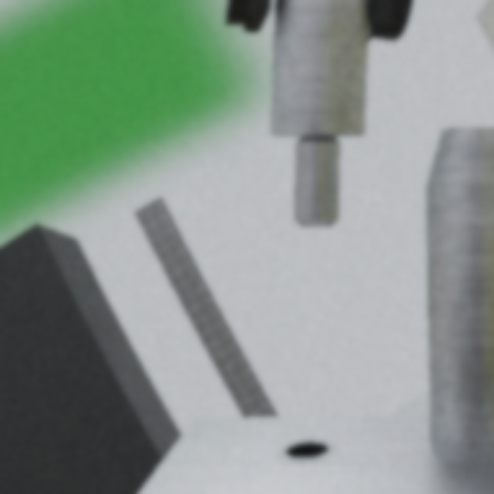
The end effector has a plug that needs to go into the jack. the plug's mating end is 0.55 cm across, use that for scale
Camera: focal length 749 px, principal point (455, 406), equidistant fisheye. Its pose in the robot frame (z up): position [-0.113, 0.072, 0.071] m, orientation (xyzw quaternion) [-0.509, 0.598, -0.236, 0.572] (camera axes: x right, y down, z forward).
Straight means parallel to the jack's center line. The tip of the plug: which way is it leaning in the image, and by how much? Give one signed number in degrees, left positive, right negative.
2.9°
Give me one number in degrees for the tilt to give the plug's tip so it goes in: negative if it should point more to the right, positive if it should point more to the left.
-2.9°
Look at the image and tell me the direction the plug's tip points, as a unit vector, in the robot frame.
[-0.04, 0.48, -0.88]
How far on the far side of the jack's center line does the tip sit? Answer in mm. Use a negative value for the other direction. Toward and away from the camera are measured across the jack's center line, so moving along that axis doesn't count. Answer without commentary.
+0.9
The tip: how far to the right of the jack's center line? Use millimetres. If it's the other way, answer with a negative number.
+3.0
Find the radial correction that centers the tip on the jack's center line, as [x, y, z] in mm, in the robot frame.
[-1.9, 2.2, 1.1]
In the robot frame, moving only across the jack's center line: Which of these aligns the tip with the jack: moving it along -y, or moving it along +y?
+y
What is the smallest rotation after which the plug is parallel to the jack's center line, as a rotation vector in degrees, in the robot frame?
[-2, -2, -1]
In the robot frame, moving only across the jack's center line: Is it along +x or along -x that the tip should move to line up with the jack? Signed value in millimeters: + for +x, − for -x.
-1.9
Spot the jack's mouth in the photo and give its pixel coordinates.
(307, 450)
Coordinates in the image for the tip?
(316, 226)
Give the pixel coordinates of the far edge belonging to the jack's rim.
(306, 441)
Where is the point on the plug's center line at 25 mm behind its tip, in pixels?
(321, 20)
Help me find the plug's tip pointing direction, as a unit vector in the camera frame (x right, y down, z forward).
[-0.04, 0.95, 0.32]
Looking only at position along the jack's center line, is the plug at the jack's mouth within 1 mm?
no
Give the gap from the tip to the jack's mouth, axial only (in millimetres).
28.4 mm
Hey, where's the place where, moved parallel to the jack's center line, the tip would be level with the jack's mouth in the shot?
(329, 446)
